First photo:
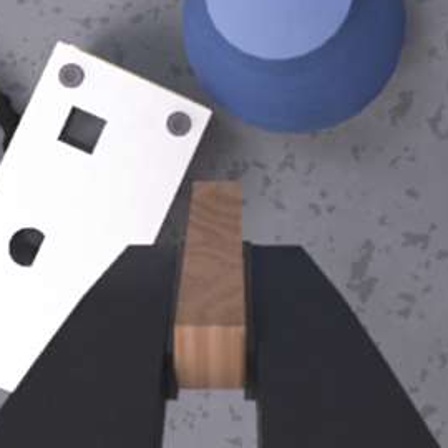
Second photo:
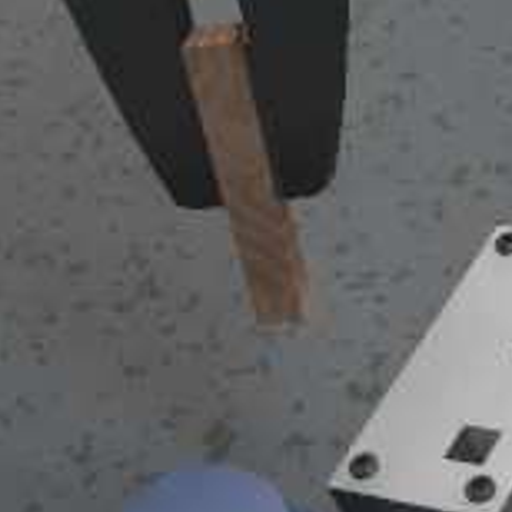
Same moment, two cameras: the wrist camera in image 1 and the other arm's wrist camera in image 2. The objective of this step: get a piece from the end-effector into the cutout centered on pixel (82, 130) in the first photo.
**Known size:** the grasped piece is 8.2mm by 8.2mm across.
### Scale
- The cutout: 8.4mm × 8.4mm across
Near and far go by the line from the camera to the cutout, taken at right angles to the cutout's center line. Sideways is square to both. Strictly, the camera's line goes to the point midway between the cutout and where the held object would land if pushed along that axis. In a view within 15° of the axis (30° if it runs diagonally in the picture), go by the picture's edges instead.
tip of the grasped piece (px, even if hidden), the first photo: [216, 202]
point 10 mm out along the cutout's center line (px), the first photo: [78, 132]
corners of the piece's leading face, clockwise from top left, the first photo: [196, 183], [236, 183], [236, 220], [197, 220]
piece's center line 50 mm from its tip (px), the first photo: [210, 358]
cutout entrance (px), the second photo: [473, 444]
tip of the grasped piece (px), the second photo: [286, 313]
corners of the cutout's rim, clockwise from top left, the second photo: [464, 424], [503, 431], [482, 466], [442, 458]
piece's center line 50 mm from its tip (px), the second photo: [211, 35]
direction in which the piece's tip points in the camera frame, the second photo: [0.16, 0.80, 0.58]
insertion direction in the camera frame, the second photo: [0.28, 0.63, 0.72]
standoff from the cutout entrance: 28 mm
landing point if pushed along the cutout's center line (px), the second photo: [344, 421]
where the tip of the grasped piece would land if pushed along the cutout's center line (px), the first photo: [204, 184]
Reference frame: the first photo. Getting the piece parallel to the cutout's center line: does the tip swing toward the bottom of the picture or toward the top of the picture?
down
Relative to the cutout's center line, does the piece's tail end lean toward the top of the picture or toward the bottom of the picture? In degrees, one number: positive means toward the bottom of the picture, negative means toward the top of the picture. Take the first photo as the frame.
14
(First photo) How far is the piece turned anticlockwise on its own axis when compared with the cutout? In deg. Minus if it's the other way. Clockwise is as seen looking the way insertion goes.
25
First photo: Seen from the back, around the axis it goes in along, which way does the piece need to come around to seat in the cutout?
Clockwise
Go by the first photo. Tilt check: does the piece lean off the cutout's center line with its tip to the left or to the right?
right
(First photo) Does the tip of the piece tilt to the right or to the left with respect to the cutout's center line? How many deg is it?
right, 6 degrees
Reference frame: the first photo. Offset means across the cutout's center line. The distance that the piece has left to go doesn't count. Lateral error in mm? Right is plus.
26 mm
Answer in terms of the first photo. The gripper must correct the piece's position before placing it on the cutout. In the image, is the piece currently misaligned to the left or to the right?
To the right
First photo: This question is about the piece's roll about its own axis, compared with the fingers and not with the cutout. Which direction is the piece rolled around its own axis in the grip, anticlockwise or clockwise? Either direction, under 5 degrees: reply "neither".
neither
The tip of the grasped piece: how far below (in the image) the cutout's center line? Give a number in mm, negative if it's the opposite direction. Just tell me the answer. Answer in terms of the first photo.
12
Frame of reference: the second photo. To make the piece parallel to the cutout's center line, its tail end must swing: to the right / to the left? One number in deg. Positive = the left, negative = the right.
11
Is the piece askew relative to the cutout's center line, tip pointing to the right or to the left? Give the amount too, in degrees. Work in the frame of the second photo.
left, 11 degrees
